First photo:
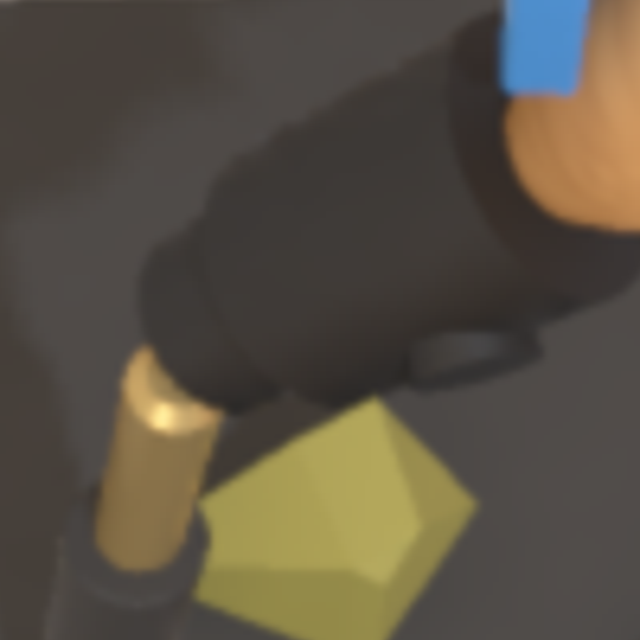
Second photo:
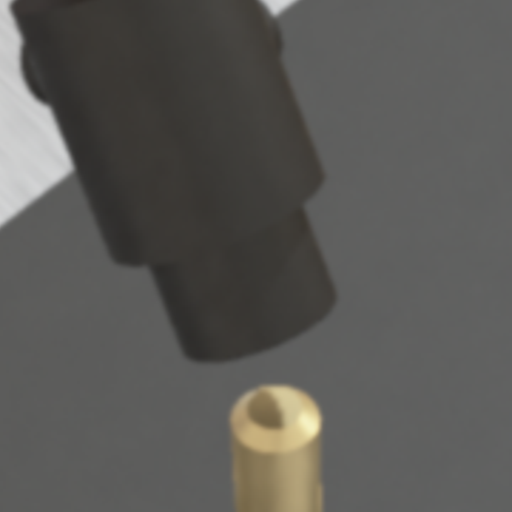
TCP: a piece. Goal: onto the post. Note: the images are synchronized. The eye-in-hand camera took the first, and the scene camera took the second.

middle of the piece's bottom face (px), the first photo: (213, 322)
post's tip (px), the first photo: (178, 377)
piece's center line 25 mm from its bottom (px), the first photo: (380, 239)
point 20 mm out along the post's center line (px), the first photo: (200, 293)
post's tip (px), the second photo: (274, 408)
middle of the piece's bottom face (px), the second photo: (260, 324)
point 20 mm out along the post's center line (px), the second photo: (271, 297)
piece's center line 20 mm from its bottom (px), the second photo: (202, 176)
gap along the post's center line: 14 mm
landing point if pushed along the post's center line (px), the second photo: (263, 399)
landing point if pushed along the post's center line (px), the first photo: (198, 377)

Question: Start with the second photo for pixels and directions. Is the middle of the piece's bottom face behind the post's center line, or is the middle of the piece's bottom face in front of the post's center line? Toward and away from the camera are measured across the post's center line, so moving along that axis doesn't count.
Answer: behind

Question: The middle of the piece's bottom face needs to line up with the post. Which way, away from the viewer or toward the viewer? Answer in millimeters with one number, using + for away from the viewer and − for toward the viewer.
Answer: -2

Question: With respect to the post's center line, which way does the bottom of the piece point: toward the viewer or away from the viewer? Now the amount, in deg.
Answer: 27.4 degrees toward

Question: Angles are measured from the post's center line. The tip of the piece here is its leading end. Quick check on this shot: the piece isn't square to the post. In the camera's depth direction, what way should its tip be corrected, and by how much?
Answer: Away from the camera, 27.4°

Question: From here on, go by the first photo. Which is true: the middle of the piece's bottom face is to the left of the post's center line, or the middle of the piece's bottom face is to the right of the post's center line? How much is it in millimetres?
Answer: 2 mm right
